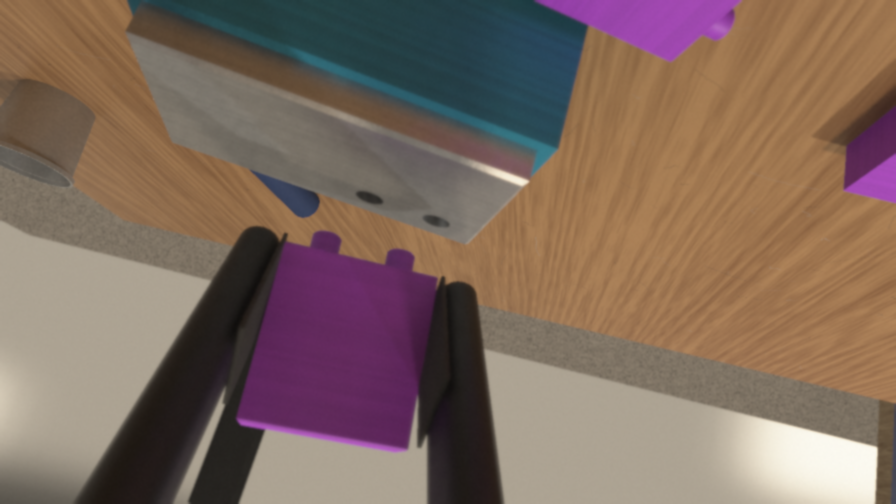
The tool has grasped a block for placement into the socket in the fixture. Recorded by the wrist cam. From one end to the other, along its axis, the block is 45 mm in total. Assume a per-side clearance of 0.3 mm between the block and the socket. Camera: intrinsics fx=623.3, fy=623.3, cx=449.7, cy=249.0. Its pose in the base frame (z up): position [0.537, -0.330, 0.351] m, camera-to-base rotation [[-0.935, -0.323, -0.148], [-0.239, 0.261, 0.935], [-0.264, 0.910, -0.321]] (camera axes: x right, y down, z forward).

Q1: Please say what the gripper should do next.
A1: Swing the block's rear end 6 deg left and 3 deg farther from the camera, pivoting on its tip. Shift the block 6 mm right and 5 mm farther from the camera. Then slide it straight in.
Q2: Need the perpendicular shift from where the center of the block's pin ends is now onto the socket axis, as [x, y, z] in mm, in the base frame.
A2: [-6.3, 5.2, 0.0]
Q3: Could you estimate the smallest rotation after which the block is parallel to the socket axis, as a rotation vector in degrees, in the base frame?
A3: [-4, 6, 0]
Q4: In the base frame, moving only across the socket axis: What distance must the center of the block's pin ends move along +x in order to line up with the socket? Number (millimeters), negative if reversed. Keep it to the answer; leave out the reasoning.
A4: -6
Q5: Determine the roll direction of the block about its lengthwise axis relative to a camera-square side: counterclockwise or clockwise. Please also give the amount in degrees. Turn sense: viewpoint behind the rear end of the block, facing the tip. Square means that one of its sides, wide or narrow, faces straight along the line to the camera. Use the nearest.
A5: Clockwise, 3 deg
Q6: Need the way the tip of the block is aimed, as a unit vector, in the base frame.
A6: [0.10, 0.06, -0.99]
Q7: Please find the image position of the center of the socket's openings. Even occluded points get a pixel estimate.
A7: (403,209)
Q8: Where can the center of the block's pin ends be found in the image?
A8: (365,244)
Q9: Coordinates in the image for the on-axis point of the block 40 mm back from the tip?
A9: (326,415)
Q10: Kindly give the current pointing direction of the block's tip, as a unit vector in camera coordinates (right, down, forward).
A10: [0.16, -0.92, 0.36]
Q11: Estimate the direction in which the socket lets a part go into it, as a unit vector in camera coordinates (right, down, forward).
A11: [0.26, -0.91, 0.32]
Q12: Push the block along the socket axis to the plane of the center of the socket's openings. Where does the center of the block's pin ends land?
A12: (382,194)
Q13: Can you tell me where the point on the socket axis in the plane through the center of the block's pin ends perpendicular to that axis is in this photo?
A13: (387,258)
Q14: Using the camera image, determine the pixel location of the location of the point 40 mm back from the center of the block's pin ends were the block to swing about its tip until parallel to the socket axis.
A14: (308,411)
